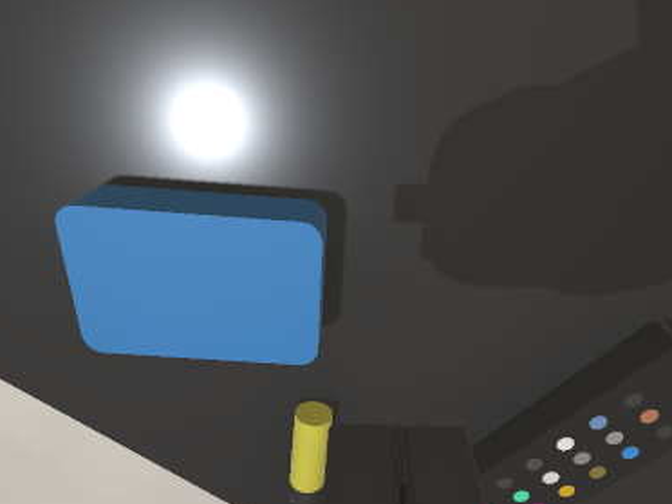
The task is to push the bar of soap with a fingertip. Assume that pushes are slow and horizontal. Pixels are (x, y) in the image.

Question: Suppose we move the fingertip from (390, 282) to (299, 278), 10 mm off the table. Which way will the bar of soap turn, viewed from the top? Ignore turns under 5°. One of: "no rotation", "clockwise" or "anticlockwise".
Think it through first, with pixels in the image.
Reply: In the image, it goes mostly left.
The center of mass is at (205, 276).
The push's line passes through the center of mass.
Pushing left, through the center of mass, slides it with almost no turn.
Answer: no rotation
